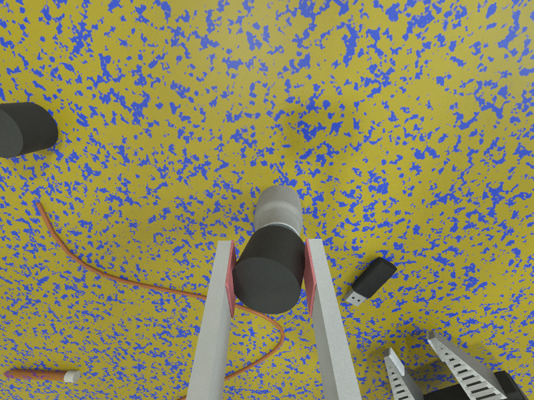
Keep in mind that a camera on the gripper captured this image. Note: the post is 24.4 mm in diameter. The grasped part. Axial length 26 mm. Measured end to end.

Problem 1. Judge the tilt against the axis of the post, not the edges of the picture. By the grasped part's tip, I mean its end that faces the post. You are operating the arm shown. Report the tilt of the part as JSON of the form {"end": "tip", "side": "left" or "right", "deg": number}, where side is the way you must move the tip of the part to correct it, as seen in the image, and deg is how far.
{"end": "tip", "side": "left", "deg": 10}
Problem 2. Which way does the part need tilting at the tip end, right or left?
Left
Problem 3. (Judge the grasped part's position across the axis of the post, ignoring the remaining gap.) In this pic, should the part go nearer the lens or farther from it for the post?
Farther
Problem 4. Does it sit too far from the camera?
No.
